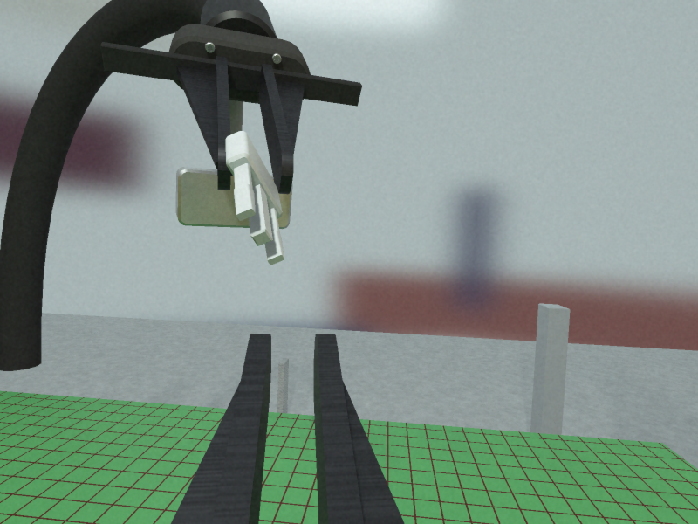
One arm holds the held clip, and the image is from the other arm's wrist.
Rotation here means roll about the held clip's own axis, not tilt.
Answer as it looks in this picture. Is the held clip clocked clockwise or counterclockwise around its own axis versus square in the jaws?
Counterclockwise
